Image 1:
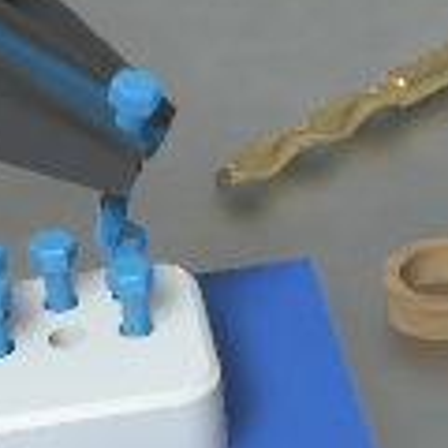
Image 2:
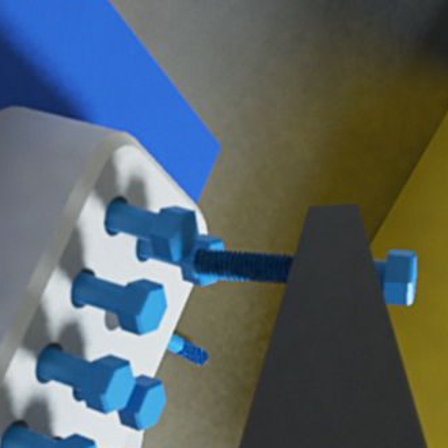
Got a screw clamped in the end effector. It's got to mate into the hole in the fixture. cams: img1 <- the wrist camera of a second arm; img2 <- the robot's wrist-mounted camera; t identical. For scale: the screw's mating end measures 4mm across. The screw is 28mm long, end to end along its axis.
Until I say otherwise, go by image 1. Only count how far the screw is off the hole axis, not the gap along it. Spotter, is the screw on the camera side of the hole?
No
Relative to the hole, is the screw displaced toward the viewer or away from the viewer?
Away from the viewer
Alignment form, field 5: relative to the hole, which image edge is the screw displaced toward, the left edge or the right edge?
Right edge
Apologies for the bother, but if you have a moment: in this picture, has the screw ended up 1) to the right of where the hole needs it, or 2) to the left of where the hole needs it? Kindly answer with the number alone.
1
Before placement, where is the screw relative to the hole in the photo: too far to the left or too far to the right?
It's too far to the right.
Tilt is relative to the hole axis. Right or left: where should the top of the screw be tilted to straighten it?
left
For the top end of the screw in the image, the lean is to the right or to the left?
right
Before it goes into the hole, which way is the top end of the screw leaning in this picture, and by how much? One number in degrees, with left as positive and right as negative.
-14°
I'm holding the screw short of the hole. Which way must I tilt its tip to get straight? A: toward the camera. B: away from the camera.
A
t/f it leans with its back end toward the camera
true
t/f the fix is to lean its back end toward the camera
false
